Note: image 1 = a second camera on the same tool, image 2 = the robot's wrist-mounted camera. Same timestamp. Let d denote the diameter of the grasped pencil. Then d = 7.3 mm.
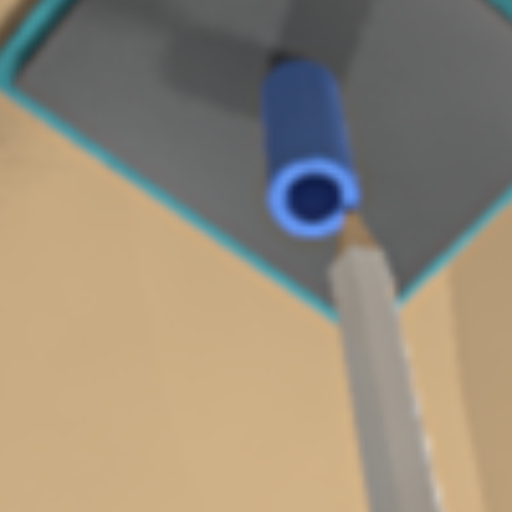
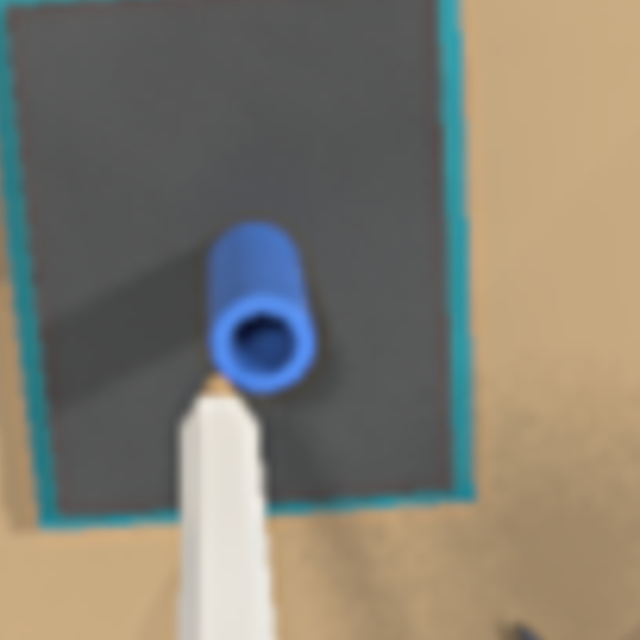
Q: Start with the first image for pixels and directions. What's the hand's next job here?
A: Move the grasped pencil 4.1 mm to the left and 3.2 mm away from the viewer. Then push it straight in.
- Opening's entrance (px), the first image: (313, 198)
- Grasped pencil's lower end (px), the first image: (347, 204)
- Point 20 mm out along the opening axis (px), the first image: (325, 279)
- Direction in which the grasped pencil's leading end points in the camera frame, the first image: [-0.18, -0.60, 0.78]
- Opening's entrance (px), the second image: (262, 344)
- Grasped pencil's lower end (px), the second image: (217, 372)
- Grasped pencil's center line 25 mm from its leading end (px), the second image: (220, 461)
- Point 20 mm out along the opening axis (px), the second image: (269, 407)
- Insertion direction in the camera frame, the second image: [-0.04, -0.34, 0.94]
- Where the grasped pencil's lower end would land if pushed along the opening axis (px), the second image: (216, 346)
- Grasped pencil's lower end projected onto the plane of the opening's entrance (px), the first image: (341, 171)
